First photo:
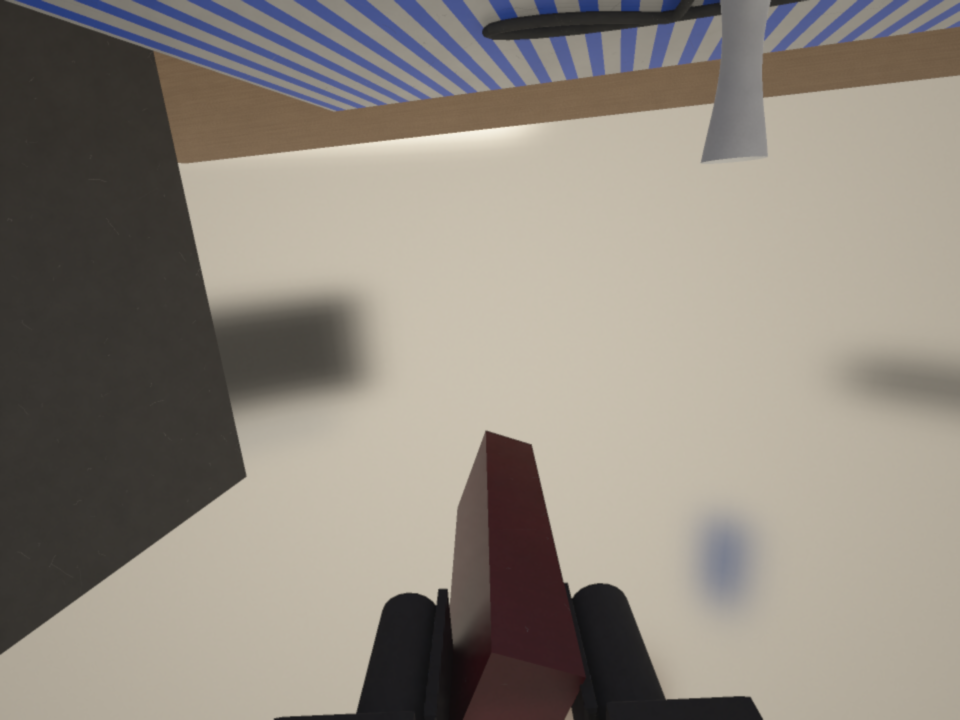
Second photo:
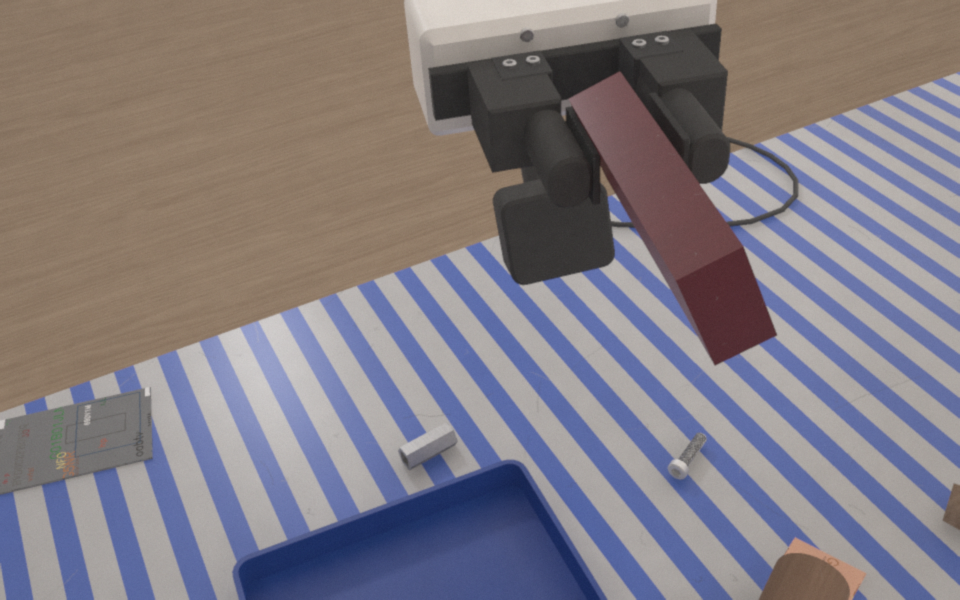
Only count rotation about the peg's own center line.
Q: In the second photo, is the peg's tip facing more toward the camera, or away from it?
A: toward
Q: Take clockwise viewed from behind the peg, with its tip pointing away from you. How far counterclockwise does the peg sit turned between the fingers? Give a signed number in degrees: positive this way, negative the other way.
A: -21.9
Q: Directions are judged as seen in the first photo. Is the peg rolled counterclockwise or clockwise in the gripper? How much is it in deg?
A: clockwise, 21.9°
